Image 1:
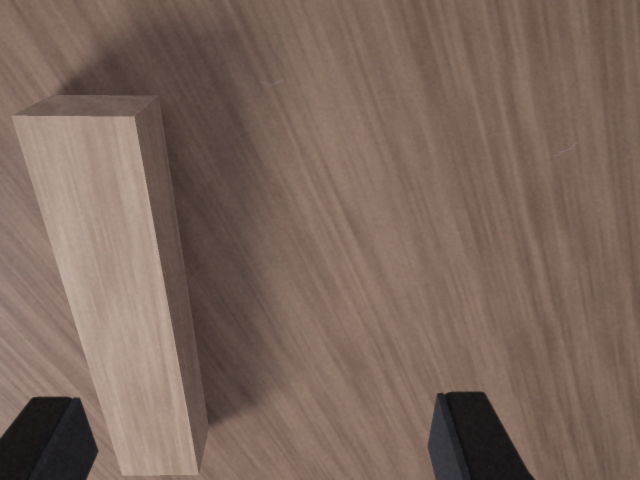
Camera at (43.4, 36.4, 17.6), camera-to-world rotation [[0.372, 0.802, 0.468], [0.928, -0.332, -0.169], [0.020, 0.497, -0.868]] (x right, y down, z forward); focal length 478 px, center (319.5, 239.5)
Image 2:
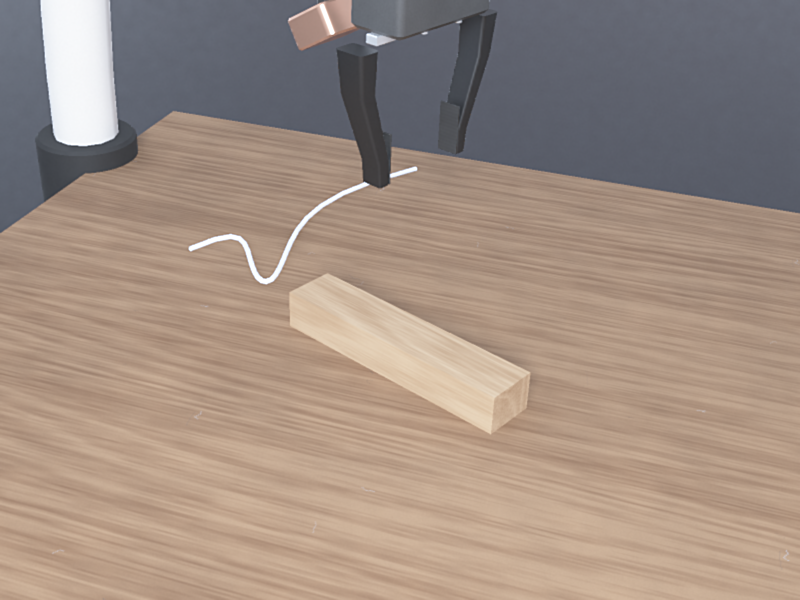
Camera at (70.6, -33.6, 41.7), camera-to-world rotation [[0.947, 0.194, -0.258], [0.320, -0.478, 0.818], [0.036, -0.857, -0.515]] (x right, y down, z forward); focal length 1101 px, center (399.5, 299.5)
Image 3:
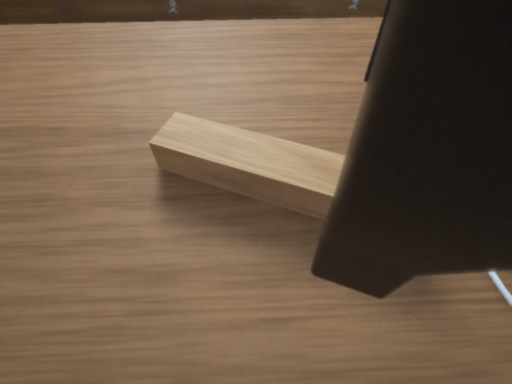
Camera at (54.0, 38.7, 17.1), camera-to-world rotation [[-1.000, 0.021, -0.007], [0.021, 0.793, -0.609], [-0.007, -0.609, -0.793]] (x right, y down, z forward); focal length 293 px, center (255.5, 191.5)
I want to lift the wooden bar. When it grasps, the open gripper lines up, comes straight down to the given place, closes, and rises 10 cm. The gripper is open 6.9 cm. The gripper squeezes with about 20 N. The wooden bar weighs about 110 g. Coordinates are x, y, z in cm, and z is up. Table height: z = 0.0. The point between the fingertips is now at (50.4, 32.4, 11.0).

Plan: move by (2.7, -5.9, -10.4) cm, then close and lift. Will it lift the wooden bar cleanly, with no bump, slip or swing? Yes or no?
No

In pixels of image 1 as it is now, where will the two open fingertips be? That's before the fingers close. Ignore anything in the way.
(107, 300) and (265, 299)

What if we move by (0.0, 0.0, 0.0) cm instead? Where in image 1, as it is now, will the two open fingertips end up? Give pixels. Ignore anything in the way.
(89, 424) and (429, 420)
